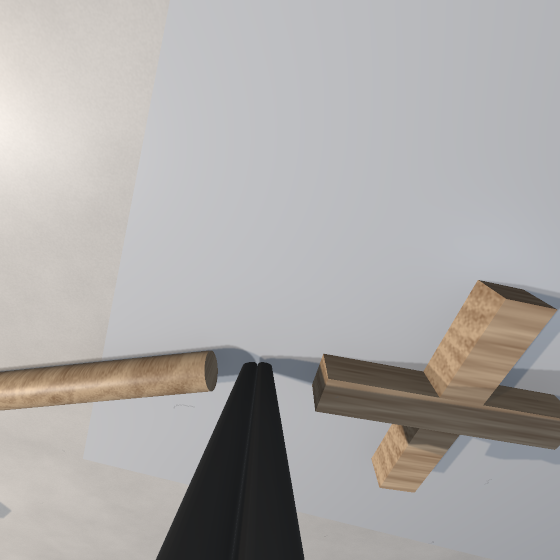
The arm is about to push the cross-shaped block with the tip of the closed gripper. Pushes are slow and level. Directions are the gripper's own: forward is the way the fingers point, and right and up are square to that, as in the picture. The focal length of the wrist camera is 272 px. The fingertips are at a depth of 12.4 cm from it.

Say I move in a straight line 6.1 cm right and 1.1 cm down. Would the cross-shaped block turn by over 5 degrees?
No.
